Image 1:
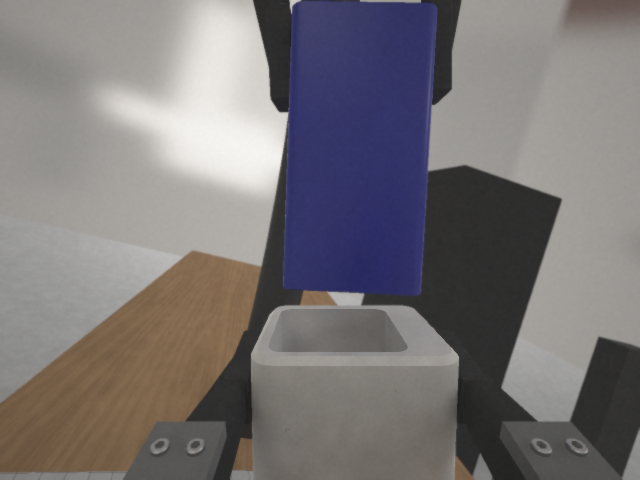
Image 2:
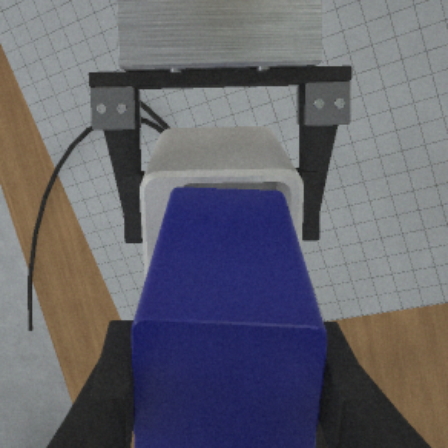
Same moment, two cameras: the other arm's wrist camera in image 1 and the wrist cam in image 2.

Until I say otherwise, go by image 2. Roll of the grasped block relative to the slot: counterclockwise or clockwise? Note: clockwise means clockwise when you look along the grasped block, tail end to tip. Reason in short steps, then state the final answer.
Across its tip, its midline runs from (171, 238) to (280, 243)
Matched to the slot, that would run from (171, 240) to (280, 240)
So it's rolled about 3° clockwise
Answer: clockwise

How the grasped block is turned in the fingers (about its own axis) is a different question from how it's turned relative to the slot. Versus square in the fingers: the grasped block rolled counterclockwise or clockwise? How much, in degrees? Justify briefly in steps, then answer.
Across its tip, its midline runs from (171, 238) to (280, 243)
Square in the fingers, that would run from (171, 238) to (280, 243)
So it's rolled about 0°
Answer: 0 degrees

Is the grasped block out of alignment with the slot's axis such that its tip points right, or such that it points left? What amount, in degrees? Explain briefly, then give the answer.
Tip at (225, 240)
50 mm back along its center line: (225, 319)
If it were straight, that would be at (232, 315)
The difference has a component of 7.6 px left
At about 3.62 px/mm, that's 7.6 / 3.62 = 2.1 mm
Its tail end leans asin(2.1 / 50) = 2° that way, so its tip points right
Answer: right, 2 degrees

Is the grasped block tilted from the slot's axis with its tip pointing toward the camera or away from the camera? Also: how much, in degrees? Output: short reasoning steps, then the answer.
If it were straight, the grasped block would be seen about 24° from end-on
It's seen about 26° from end-on
Its tail end leans 26 - 24 = 2° away from the camera, so its tip points toward the camera
Answer: toward, 2 degrees

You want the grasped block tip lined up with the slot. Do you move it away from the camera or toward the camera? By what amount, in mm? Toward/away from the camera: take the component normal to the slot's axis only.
away, 6.5 mm

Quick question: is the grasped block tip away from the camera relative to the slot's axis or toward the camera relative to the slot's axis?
toward
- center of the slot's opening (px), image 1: (335, 326)
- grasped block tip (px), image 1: (348, 280)
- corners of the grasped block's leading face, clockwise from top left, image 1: (297, 269), (396, 273), (421, 296), (282, 289)
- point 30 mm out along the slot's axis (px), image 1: (335, 247)
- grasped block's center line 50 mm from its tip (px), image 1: (355, 135)
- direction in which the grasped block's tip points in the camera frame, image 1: [-0.04, 1.00, 0.06]
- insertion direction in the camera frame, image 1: [0.00, 1.00, 0.09]
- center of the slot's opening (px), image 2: (234, 235)
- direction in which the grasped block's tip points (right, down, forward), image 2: [0.06, -0.32, 0.95]
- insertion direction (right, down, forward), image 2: [0.02, -0.29, 0.96]
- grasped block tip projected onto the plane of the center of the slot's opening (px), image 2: (223, 221)
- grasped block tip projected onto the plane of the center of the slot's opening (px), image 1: (348, 332)
